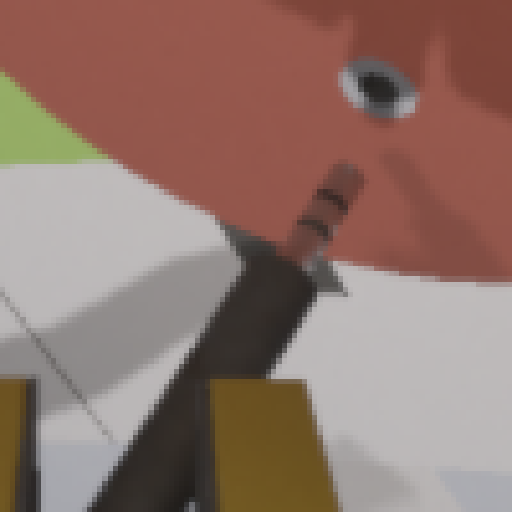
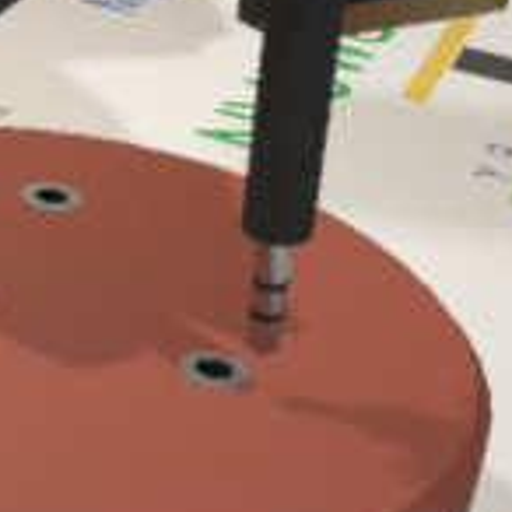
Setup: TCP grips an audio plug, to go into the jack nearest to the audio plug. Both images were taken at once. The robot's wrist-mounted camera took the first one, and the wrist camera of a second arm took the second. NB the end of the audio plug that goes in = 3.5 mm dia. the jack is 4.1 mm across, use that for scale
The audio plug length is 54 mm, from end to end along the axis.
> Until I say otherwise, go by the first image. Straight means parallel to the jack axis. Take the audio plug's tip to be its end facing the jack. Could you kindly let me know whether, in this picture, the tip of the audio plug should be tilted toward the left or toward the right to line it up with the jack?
The tip should be tilted toward the left.
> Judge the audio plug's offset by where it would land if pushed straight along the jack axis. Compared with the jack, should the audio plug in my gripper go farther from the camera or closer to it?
It should go closer to the camera.
